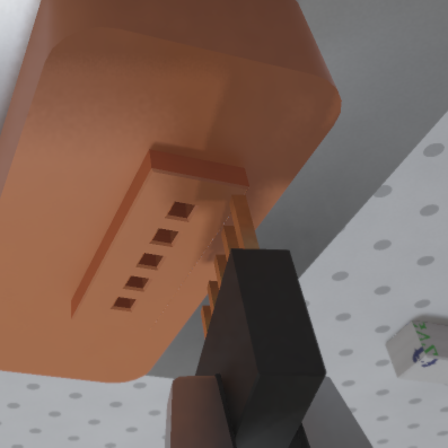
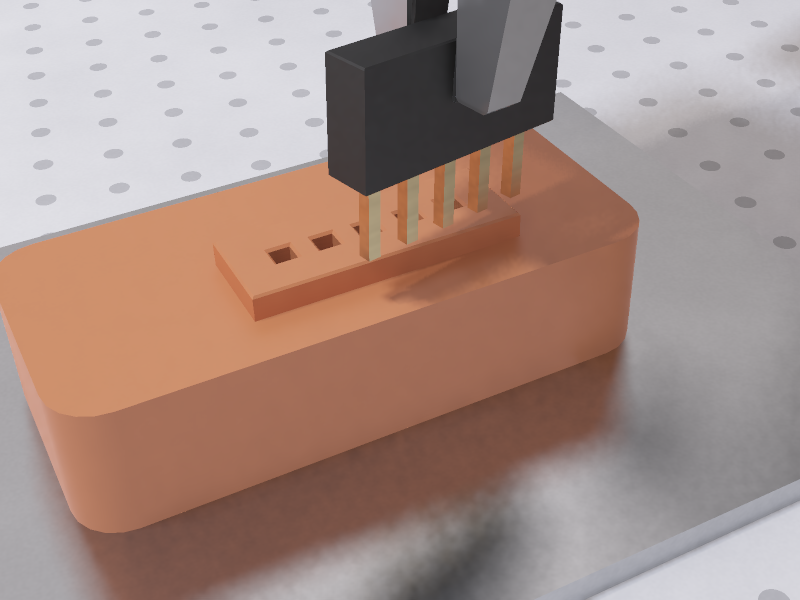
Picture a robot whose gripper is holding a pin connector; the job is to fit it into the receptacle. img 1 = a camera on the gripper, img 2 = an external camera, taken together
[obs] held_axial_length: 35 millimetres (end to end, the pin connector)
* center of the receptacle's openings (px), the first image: (151, 261)
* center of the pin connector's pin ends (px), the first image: (221, 258)
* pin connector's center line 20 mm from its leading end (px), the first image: (241, 356)
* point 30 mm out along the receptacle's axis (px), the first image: (167, 416)
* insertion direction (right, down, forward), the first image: [-0.03, -0.67, 0.74]
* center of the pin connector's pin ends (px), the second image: (443, 223)
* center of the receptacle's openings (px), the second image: (368, 227)
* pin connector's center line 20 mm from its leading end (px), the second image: (446, 114)
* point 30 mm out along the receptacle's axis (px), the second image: (360, 68)
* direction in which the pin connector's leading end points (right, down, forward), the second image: [-0.01, 0.83, 0.56]
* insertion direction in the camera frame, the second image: [0.03, 0.80, 0.60]
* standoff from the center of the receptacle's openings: 4 mm
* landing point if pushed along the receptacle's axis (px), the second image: (443, 241)
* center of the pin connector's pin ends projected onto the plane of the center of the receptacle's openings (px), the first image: (217, 242)
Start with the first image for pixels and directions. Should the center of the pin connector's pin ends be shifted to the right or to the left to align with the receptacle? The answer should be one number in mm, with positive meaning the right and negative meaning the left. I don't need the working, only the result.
-13
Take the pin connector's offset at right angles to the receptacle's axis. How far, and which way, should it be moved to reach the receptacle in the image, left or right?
13 mm left
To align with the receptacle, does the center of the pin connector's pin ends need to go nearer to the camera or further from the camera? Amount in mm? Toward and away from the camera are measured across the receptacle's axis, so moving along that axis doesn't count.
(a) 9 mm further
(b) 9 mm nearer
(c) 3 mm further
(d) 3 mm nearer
c
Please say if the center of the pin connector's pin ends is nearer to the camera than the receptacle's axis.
yes
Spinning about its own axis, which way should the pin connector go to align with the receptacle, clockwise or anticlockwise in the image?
It should go clockwise.
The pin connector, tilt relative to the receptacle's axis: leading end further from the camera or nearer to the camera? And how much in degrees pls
4 degrees further
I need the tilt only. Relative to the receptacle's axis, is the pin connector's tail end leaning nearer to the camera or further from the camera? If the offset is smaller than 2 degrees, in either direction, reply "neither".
nearer
